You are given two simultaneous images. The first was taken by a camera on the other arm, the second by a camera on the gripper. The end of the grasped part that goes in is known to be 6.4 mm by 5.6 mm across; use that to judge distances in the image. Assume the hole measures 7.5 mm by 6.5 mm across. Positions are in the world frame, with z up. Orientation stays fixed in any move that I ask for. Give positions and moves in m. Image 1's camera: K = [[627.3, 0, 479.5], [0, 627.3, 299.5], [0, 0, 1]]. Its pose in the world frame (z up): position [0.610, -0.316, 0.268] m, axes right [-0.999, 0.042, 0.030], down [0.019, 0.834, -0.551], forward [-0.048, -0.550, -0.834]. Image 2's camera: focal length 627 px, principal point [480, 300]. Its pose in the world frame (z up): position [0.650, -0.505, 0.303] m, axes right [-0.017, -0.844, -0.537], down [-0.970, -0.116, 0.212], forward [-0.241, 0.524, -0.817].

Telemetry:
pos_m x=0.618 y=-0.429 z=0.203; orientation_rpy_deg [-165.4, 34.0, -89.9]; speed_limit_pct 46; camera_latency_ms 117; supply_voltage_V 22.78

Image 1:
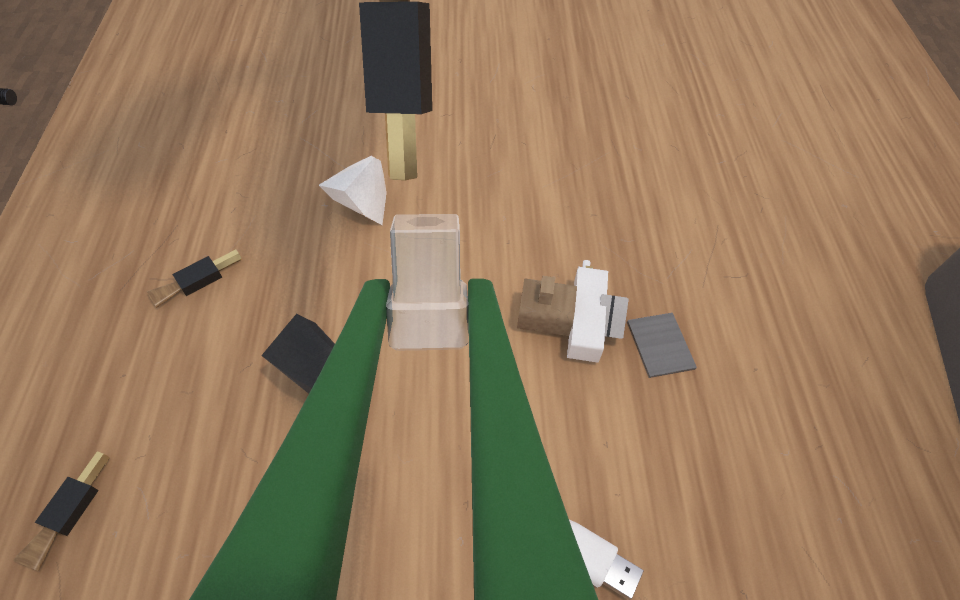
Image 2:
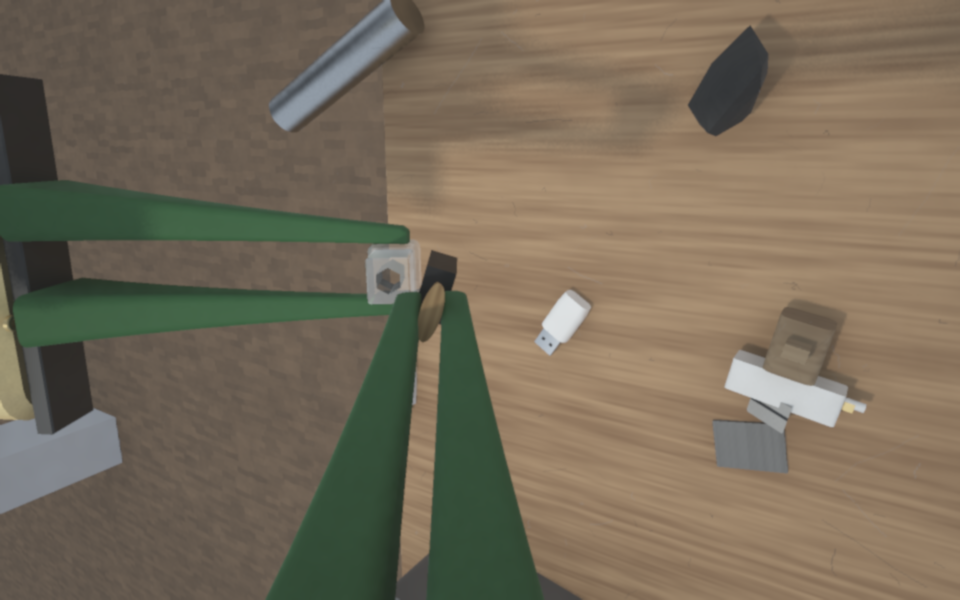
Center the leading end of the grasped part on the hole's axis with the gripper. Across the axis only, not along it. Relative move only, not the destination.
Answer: x=-0.005 y=0.012 z=0.008
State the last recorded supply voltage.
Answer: 22.78 V
